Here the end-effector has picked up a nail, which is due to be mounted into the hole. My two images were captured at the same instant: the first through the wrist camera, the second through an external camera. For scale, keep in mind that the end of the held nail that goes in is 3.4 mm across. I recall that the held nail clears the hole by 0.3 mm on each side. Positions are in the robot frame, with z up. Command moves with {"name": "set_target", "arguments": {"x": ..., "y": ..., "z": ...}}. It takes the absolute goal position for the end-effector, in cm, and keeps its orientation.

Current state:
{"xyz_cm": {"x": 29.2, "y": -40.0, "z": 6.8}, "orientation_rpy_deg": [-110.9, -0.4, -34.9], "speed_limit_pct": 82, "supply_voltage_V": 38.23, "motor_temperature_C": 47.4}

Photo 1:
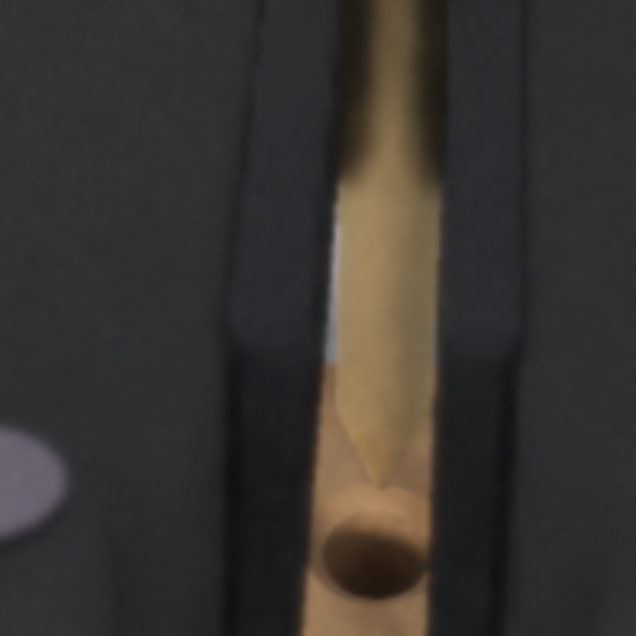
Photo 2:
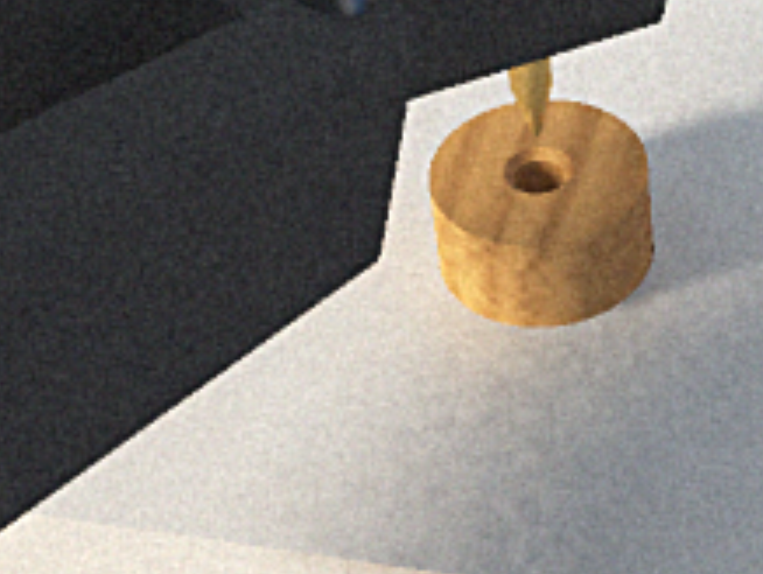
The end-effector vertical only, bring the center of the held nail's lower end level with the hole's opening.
{"name": "set_target", "arguments": {"x": 29.2, "y": -40.0, "z": 6.4}}
